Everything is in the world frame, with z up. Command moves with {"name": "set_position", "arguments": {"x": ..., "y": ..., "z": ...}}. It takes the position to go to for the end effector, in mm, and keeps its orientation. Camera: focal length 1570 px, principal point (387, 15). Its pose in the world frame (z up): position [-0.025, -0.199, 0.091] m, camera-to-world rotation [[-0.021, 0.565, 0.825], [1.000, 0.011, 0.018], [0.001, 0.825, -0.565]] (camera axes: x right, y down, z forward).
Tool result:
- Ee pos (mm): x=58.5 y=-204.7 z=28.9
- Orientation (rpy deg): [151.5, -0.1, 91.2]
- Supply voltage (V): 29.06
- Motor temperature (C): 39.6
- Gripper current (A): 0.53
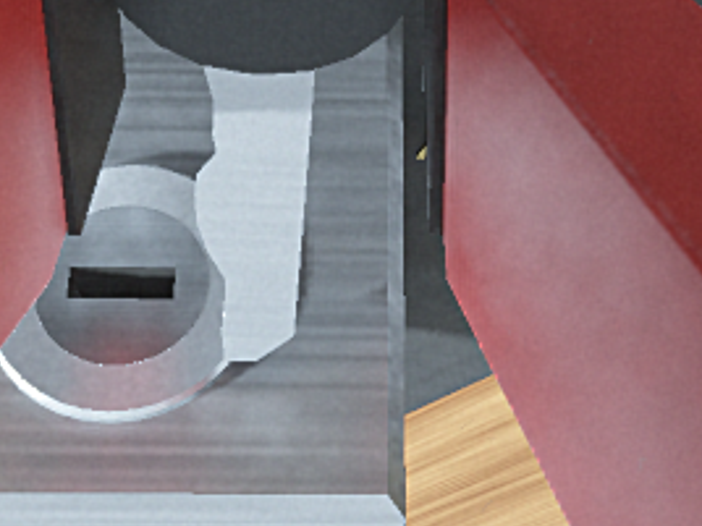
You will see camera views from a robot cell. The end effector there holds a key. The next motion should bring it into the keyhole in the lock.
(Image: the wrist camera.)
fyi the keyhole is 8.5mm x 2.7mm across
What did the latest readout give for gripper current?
0.53 A
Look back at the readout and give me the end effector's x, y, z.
x=58.5 y=-204.7 z=28.9
